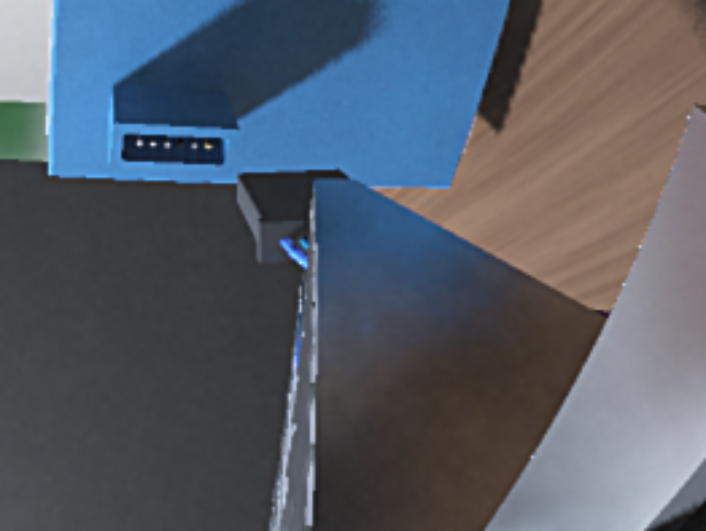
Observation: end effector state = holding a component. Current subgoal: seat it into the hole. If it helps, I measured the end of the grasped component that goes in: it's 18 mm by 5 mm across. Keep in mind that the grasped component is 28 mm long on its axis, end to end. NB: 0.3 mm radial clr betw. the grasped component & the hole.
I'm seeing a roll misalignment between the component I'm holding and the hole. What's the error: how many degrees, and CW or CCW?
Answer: 6° CCW

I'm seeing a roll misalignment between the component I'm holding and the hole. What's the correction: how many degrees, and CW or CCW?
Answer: 6° CW

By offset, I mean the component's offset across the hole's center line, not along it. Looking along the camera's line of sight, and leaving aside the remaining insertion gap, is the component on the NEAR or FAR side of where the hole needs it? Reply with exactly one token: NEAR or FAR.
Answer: FAR

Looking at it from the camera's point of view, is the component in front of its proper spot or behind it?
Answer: behind

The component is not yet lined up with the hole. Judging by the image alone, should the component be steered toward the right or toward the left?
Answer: Toward the left

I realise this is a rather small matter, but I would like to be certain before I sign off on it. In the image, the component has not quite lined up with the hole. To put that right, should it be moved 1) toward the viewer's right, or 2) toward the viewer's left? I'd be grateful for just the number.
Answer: 2

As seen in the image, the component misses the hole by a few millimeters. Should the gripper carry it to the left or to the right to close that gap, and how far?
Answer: To the left, 17.0 mm

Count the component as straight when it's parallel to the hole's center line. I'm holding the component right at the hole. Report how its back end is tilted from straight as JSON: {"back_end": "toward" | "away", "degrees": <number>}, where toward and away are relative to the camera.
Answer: {"back_end": "toward", "degrees": 20}
